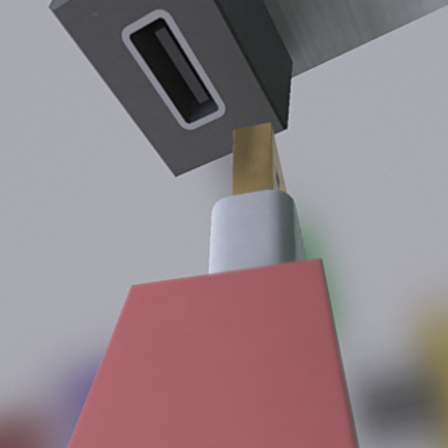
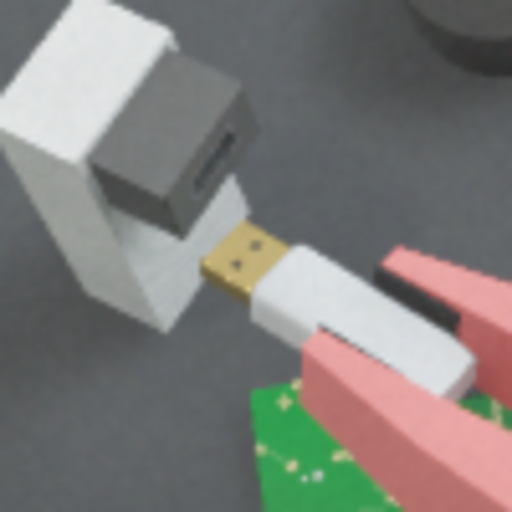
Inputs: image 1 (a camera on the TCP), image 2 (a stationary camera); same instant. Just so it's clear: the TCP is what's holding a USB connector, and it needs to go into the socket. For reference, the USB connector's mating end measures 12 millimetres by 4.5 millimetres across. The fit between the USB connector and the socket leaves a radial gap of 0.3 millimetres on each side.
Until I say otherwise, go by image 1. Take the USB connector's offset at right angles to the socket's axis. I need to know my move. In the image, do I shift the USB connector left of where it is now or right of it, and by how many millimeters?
Left of it, 12.1 mm
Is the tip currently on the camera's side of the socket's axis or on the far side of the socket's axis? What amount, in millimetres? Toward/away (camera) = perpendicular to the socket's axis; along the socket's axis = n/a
Far side, 4.5 mm
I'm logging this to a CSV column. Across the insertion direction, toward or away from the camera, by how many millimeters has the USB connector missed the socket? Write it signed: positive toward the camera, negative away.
-4.5
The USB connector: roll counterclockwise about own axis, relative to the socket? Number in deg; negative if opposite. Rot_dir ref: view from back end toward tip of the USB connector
-16.3
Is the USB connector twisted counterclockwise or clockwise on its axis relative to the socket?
Clockwise
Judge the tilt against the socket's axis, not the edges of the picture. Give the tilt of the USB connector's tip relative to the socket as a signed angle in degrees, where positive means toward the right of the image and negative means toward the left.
-4.7°
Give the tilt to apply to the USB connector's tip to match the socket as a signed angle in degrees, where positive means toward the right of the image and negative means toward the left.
+4.7°
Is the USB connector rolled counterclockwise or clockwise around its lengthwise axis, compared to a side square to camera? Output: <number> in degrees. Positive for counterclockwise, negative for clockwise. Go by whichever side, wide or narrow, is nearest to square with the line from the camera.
11.4
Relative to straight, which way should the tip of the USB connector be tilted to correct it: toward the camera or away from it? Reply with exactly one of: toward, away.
away
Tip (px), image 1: [262, 166]
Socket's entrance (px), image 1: [175, 74]
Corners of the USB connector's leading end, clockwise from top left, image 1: [232, 128], [271, 120], [289, 200], [255, 205]
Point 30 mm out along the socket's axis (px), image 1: [130, 251]
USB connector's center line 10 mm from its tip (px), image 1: [263, 226]
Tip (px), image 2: [220, 247]
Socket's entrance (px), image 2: [213, 162]
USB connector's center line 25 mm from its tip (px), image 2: [335, 318]
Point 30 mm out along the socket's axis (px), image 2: [358, 231]
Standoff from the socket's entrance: 7.4 mm
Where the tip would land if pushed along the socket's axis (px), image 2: [185, 230]
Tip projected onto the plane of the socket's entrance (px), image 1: [266, 129]
